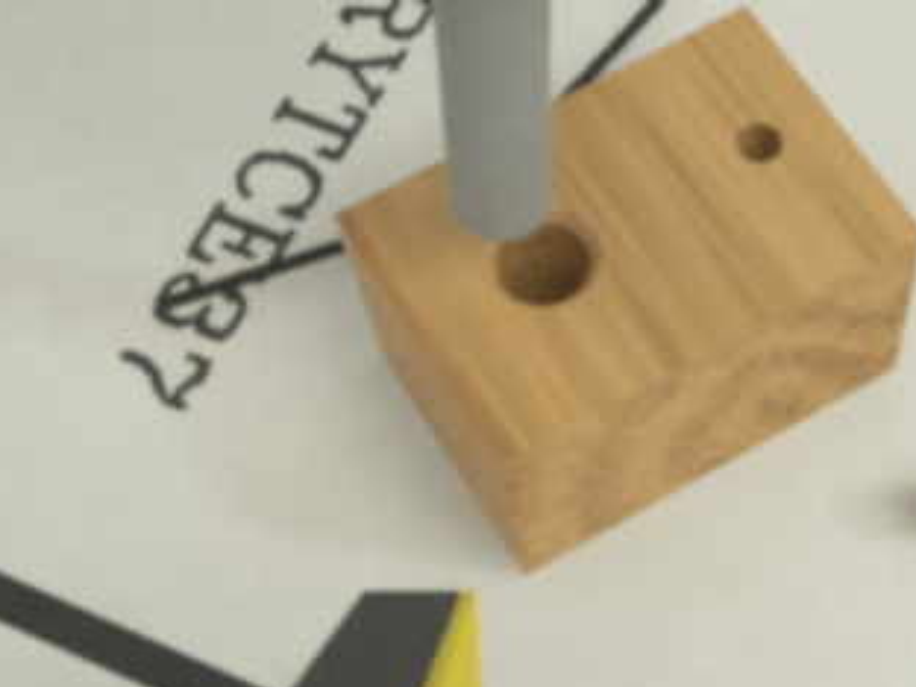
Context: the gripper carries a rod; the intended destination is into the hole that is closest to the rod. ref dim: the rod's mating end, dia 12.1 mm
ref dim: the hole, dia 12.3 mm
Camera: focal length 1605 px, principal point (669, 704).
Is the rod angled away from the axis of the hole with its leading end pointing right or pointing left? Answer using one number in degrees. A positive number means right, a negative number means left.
-5.5
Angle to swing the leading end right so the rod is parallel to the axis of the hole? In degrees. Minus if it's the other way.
5.5
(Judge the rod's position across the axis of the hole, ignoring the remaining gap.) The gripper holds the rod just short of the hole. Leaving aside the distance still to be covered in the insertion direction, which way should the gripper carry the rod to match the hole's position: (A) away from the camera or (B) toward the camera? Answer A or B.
B
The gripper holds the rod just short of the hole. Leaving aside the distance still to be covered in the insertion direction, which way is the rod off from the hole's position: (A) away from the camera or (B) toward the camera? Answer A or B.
A
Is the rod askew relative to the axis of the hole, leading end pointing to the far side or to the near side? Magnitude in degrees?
1.0 degrees to the near side
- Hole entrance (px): (541, 257)
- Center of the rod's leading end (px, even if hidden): (499, 206)
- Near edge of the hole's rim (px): (549, 298)
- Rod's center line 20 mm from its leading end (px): (494, 86)
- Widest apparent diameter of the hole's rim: 98 px
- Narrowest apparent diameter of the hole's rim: 83 px
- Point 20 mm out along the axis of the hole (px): (525, 153)
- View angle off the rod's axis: 38.1 degrees
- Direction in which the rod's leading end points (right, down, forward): [-0.07, 0.36, 0.93]
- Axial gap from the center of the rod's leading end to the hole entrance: 10 mm
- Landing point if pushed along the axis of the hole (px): (509, 254)
